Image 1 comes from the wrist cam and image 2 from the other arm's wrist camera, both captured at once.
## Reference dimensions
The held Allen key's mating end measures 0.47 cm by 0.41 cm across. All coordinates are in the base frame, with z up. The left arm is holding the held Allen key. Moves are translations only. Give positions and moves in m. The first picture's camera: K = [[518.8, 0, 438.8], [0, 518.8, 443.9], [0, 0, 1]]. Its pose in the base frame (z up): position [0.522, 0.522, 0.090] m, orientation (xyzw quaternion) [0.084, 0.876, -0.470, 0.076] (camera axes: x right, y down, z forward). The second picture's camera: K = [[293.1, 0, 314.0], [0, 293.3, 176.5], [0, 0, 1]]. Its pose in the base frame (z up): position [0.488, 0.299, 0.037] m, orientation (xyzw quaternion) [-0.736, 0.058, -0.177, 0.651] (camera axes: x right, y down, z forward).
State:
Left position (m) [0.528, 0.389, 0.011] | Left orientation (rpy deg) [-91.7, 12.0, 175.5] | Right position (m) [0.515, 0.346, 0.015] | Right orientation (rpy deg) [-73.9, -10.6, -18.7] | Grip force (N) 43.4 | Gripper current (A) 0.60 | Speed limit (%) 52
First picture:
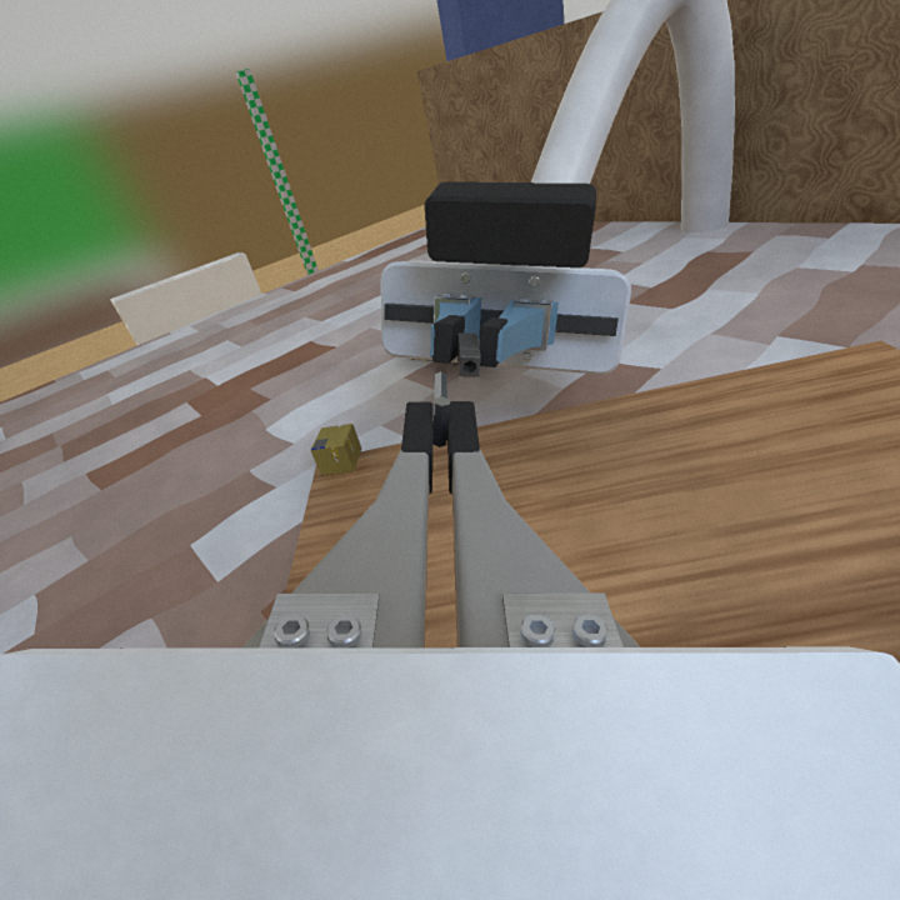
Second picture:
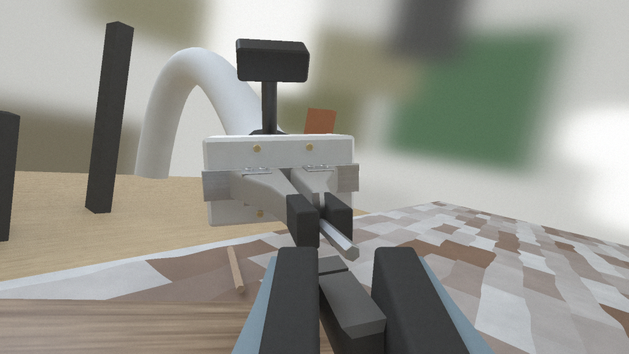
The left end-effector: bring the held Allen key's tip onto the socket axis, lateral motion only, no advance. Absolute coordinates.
[0.518, 0.390, 0.009]
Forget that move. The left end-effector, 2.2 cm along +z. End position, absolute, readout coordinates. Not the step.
[0.528, 0.389, 0.033]
